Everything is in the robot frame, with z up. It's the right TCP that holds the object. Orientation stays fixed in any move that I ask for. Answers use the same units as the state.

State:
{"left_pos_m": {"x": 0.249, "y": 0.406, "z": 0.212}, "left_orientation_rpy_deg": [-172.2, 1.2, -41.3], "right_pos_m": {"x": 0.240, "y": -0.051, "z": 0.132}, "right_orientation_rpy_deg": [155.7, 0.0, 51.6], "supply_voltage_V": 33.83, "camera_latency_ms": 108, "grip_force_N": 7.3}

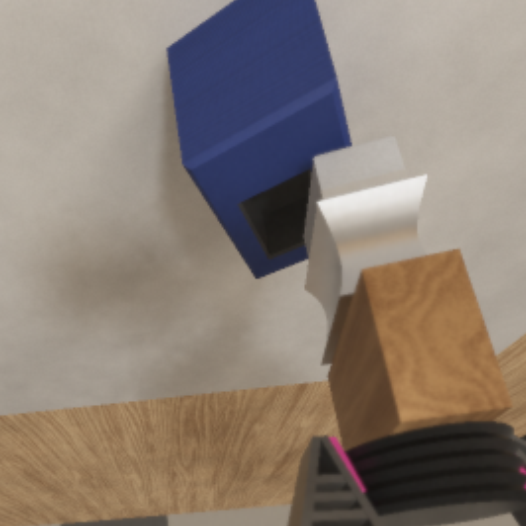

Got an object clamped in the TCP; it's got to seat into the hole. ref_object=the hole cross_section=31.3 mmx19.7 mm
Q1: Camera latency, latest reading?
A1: 108 ms
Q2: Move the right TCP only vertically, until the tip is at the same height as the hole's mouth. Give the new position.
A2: {"x": 0.240, "y": -0.051, "z": 0.127}
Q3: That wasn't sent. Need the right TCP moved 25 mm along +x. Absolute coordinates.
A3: {"x": 0.265, "y": -0.051, "z": 0.132}
